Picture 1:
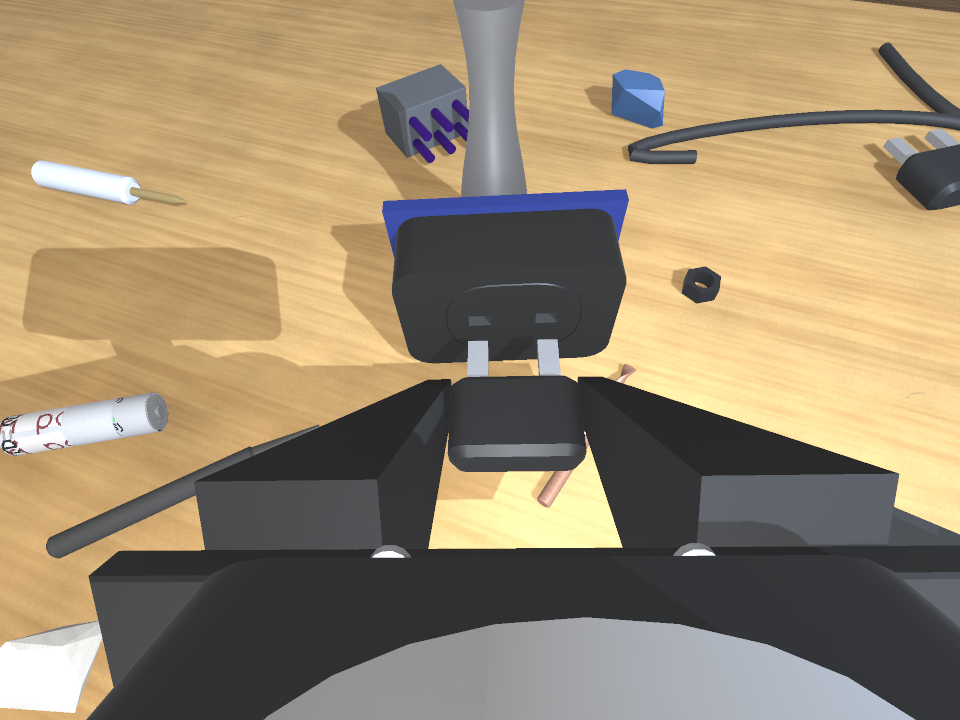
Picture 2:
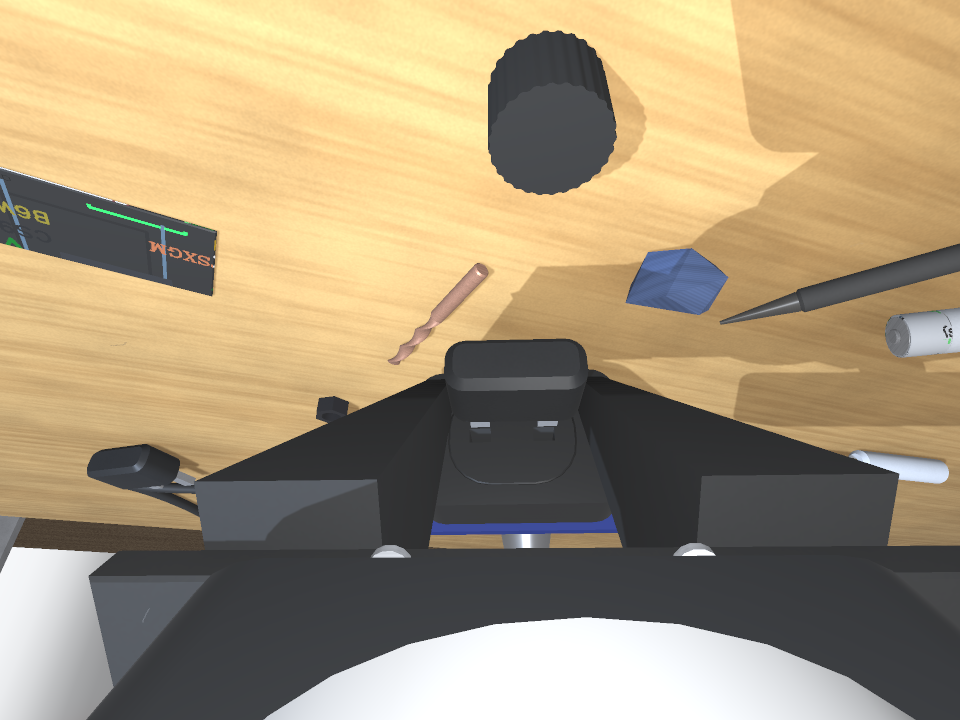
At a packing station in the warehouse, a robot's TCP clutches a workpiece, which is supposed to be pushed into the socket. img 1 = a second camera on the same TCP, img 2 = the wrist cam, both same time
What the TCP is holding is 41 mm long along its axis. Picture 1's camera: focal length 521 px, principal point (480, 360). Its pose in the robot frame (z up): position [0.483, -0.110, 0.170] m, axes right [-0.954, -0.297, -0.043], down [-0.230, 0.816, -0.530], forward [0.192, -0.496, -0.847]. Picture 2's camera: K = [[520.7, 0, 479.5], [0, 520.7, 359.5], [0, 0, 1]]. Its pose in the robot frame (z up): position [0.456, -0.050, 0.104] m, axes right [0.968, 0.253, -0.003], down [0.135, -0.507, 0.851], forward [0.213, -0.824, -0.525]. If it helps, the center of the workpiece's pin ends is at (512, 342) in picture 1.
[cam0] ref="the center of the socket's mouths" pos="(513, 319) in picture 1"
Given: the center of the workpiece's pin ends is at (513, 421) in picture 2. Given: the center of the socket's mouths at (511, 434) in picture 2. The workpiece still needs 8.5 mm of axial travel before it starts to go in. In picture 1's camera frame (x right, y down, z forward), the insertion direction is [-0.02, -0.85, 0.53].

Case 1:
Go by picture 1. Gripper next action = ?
Shift the workpiece 0.8 mm right and 0.9 mm towards the camera. Then slide it straight in.
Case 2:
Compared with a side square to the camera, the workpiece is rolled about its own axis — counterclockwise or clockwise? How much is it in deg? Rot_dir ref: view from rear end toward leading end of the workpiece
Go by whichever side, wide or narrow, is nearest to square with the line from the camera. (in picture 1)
clockwise, 2 degrees
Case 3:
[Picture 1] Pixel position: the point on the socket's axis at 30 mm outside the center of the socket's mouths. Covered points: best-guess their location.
(518, 400)
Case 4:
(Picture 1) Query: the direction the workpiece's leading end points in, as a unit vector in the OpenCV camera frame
[0.00, -0.83, 0.56]
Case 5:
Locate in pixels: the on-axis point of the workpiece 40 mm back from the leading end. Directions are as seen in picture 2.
(515, 362)
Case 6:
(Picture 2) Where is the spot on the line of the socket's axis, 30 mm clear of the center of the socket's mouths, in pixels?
(510, 394)
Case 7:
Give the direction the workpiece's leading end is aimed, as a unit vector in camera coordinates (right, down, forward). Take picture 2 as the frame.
[0.04, 0.50, 0.87]
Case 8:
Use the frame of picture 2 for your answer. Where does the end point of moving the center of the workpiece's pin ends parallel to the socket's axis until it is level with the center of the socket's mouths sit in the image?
(513, 432)
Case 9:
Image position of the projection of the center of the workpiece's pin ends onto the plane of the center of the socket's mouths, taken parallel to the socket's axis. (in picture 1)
(511, 321)
